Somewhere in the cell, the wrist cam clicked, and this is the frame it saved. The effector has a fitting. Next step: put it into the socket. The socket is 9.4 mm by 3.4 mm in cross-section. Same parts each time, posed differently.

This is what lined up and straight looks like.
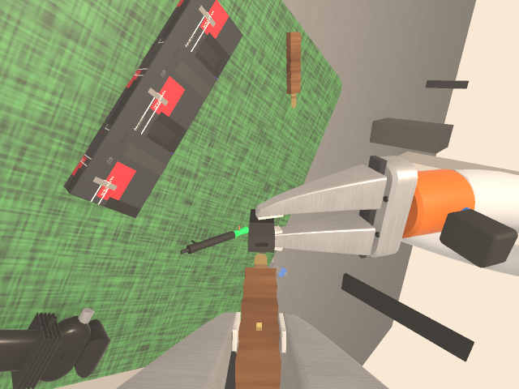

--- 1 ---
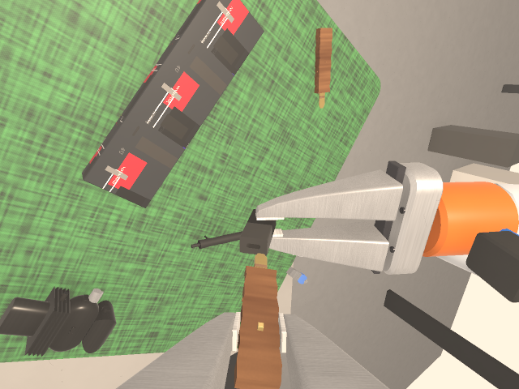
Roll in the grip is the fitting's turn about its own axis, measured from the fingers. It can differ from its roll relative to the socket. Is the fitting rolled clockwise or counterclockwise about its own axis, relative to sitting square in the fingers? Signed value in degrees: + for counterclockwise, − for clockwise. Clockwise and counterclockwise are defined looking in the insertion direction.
-9
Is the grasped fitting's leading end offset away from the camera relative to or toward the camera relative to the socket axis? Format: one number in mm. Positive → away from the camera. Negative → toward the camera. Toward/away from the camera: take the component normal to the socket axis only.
2.0
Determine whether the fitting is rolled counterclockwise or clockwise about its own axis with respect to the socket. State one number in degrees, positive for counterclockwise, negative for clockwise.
-9
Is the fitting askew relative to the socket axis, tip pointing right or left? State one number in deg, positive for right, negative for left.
-10
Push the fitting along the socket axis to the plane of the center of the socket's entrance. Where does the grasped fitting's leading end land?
[261, 252]

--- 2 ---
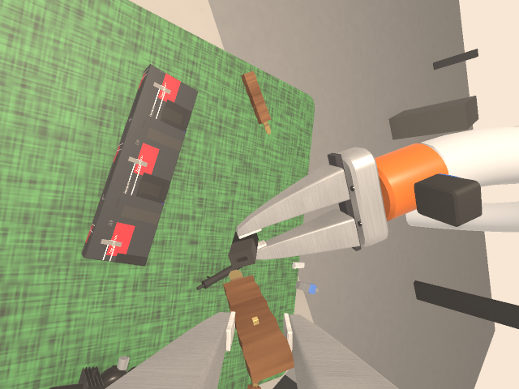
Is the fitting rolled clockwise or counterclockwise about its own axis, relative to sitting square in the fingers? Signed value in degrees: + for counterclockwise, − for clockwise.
11
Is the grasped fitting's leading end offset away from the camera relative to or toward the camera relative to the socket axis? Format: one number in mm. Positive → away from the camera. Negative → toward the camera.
-7.2
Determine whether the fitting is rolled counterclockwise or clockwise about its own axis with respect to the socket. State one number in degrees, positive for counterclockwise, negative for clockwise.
-8
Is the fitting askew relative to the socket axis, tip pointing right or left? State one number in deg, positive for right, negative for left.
-17
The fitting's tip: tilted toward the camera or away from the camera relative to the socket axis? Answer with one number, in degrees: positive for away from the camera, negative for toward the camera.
11
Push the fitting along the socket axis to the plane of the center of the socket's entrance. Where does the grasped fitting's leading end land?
[239, 250]

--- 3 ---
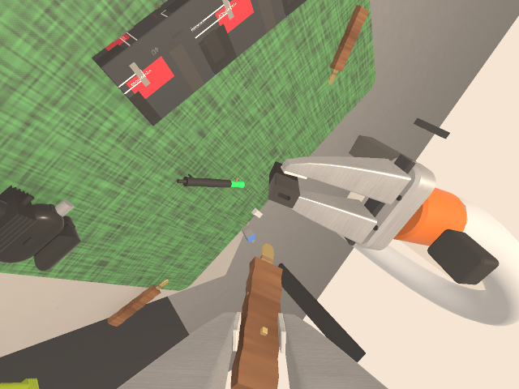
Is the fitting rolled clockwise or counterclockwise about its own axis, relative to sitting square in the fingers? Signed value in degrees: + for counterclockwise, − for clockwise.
-28
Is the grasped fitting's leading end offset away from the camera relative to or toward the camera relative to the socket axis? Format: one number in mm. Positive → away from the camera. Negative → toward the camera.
21.8
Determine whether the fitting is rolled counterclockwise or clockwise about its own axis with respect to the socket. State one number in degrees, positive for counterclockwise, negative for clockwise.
-7
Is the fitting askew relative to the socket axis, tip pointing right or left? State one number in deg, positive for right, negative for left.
3
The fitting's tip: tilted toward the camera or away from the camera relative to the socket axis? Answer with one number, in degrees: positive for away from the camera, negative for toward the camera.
-5
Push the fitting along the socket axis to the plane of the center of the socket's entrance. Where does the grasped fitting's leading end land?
[269, 222]

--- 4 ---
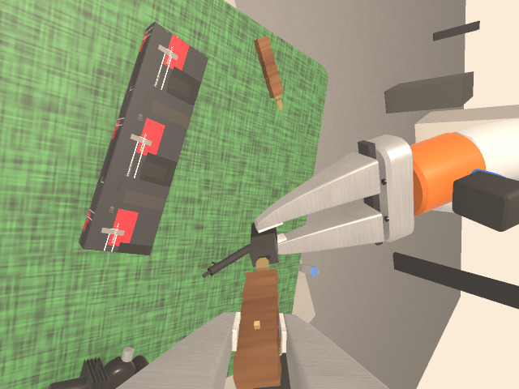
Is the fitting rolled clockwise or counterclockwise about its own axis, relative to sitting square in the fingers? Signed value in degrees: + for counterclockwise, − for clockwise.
12
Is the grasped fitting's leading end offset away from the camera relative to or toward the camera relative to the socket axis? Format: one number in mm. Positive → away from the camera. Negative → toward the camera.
-6.0
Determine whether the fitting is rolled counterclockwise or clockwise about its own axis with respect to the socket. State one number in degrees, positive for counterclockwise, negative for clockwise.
-3
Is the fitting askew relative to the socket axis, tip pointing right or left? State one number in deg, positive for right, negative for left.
1
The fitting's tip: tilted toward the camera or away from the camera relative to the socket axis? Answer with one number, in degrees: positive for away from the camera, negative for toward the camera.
4
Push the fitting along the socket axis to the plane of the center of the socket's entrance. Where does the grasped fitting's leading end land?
[262, 250]

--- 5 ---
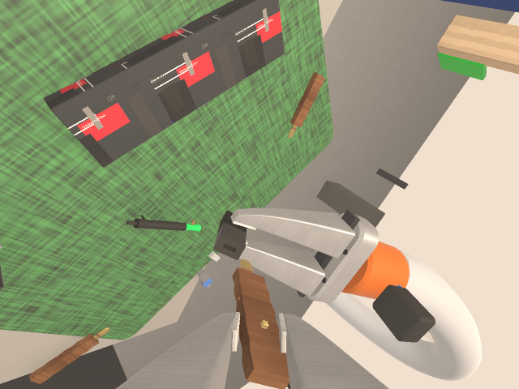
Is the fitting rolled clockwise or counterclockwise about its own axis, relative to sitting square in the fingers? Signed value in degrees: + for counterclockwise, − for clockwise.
-28
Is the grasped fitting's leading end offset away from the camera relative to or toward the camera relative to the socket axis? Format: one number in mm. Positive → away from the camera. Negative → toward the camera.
4.4
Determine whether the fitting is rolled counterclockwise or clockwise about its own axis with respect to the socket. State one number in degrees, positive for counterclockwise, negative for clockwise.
-1
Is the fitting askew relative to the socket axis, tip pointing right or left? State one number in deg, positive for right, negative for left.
-8
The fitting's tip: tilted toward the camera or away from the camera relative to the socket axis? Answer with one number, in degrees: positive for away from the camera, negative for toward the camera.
2
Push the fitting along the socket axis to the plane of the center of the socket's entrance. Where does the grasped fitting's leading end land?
[245, 254]

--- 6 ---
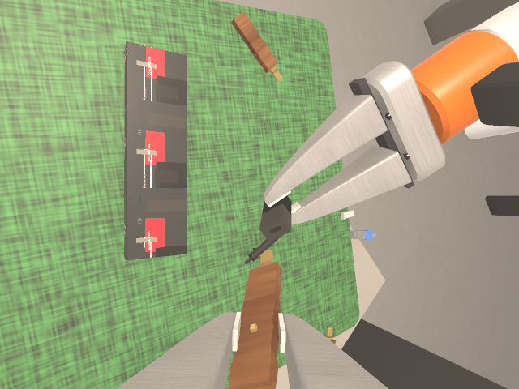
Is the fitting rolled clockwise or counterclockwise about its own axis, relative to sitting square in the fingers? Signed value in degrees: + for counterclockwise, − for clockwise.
26
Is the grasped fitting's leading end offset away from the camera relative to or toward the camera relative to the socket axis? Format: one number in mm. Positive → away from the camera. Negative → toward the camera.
6.6
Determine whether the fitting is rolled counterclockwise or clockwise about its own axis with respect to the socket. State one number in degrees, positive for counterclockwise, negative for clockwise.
-8
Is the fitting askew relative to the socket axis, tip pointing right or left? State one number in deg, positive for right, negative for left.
0
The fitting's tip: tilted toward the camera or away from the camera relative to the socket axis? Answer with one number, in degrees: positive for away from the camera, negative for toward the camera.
0
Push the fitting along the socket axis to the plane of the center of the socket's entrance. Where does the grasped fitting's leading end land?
[269, 236]

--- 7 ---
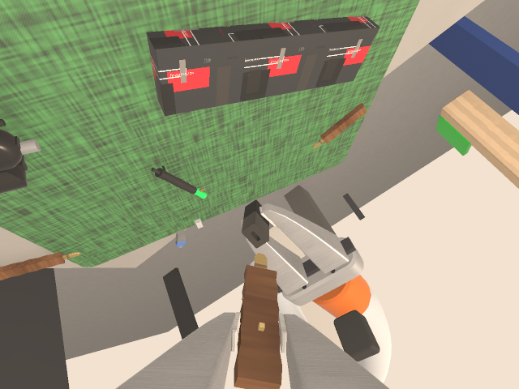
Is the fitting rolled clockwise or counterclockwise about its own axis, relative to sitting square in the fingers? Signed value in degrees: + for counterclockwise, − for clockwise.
-14
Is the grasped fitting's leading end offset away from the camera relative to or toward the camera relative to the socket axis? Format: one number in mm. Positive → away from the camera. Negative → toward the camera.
-3.1
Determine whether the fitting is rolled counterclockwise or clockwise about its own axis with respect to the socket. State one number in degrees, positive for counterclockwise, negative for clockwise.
37
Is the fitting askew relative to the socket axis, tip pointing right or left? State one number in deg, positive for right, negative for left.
0
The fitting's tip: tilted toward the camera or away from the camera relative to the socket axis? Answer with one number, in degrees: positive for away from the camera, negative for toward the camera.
0
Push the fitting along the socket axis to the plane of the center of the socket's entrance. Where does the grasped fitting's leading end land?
[261, 232]
